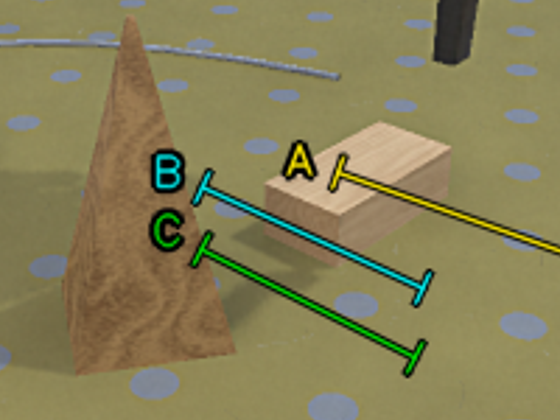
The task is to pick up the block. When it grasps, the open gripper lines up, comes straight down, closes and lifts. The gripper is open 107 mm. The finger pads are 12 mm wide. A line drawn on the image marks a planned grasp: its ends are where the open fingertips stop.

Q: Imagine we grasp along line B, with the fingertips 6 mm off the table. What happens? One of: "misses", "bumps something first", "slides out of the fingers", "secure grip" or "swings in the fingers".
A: secure grip
